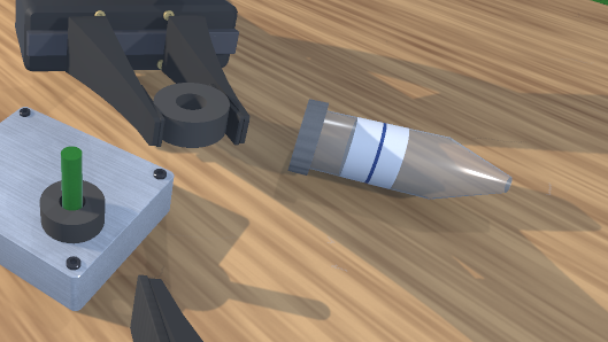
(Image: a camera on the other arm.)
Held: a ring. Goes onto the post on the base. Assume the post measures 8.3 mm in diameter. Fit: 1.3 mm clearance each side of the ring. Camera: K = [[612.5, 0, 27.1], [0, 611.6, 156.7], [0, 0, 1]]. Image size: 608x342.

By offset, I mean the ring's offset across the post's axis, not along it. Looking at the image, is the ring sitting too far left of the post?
No

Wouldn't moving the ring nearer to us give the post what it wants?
Yes

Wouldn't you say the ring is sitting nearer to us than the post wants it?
No

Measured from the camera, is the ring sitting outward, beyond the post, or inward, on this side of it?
Outward

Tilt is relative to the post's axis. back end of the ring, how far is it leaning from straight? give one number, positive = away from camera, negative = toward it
+2.8°

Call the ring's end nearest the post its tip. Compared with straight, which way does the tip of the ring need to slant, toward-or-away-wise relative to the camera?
Away from the camera
